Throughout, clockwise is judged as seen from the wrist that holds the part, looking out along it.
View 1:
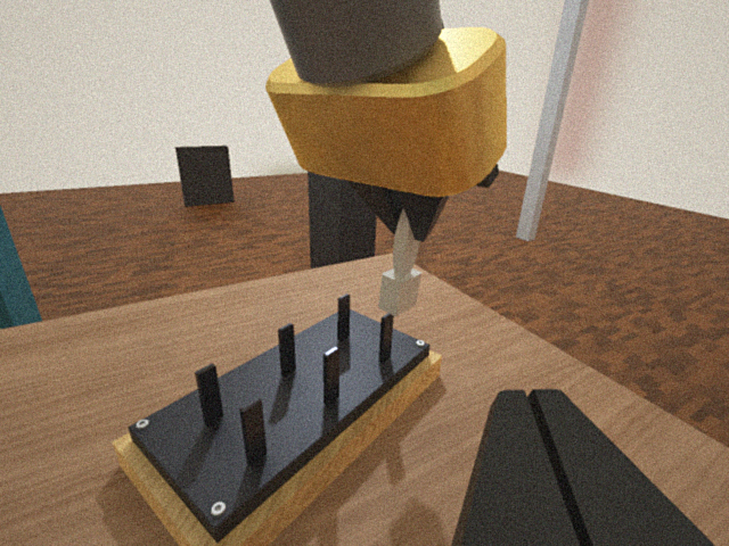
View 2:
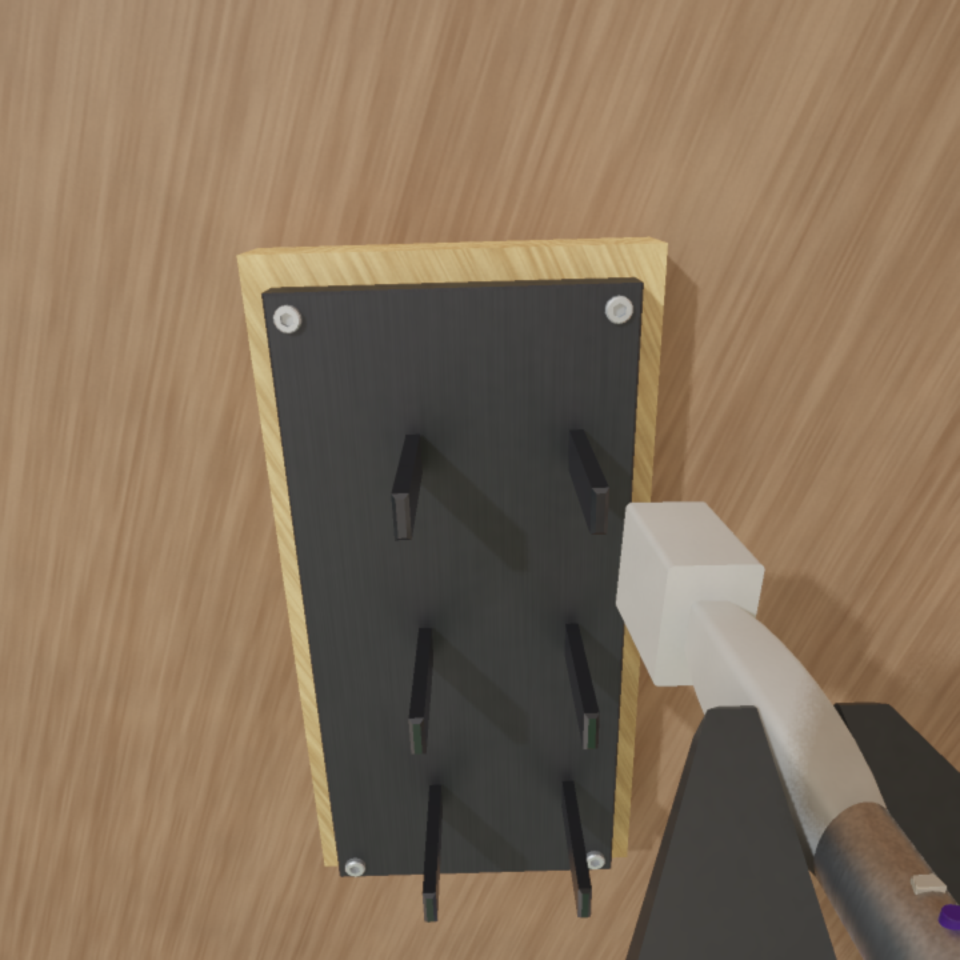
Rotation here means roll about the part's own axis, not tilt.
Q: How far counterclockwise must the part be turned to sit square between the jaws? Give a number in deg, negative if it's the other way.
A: 3
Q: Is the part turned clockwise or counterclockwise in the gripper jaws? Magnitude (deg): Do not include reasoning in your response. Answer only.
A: 3° clockwise
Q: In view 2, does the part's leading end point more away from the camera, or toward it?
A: Away
